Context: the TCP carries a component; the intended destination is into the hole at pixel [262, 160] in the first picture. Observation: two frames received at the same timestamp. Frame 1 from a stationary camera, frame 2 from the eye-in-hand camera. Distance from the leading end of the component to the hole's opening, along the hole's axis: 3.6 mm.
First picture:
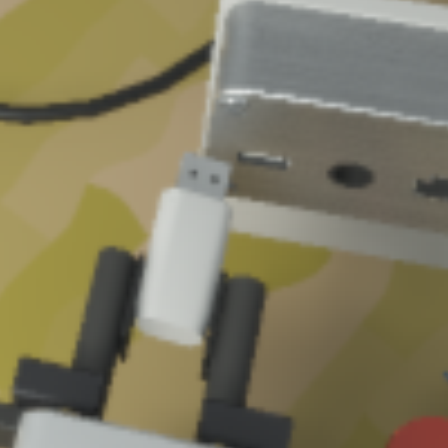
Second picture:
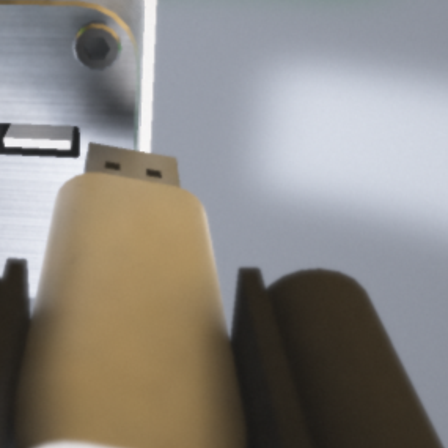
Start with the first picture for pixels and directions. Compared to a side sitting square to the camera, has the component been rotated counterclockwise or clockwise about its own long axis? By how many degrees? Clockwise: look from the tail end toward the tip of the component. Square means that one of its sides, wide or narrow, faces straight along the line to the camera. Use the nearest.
Hard to tell from this view: probably between 40° clockwise and 0°. I'd look again from closer, or from another side.
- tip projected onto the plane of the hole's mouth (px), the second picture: (130, 150)
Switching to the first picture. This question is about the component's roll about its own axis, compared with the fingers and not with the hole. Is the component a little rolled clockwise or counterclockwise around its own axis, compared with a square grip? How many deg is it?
clockwise, 10°
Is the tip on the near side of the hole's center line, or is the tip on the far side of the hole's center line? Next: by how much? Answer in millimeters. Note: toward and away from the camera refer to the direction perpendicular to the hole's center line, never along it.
near side, 1 mm
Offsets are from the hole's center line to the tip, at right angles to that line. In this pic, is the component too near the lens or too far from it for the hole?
Too near
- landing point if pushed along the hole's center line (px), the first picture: (208, 149)
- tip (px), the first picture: (206, 161)
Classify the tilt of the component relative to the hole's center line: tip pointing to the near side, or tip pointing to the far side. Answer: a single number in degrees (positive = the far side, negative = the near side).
-1
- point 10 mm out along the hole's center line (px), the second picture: (22, 176)
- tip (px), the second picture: (129, 163)
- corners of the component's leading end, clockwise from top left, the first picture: (185, 150), (232, 164), (227, 172), (180, 158)
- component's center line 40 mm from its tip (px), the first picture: (175, 303)
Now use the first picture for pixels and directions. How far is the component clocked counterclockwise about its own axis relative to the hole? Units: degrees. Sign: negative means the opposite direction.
-10
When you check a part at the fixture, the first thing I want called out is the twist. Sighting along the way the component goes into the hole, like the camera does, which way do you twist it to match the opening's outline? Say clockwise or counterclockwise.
counterclockwise
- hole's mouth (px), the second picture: (35, 140)
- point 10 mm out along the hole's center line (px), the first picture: (257, 194)
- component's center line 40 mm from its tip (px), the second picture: (129, 404)
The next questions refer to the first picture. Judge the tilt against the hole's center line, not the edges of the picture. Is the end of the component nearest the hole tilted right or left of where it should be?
right
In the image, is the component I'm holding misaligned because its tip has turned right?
Yes
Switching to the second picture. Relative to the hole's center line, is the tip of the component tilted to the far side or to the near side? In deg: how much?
far side, 1°
